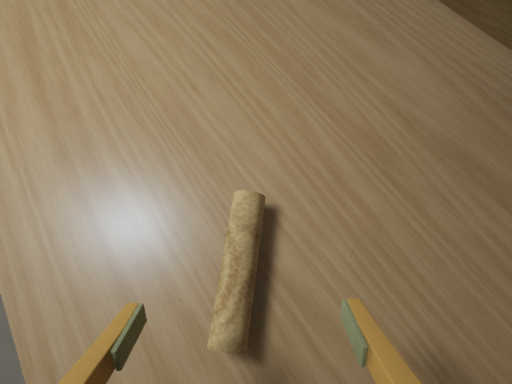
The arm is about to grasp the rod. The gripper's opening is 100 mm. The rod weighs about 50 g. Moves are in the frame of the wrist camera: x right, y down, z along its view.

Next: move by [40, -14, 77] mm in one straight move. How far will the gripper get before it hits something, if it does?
About 79 mm
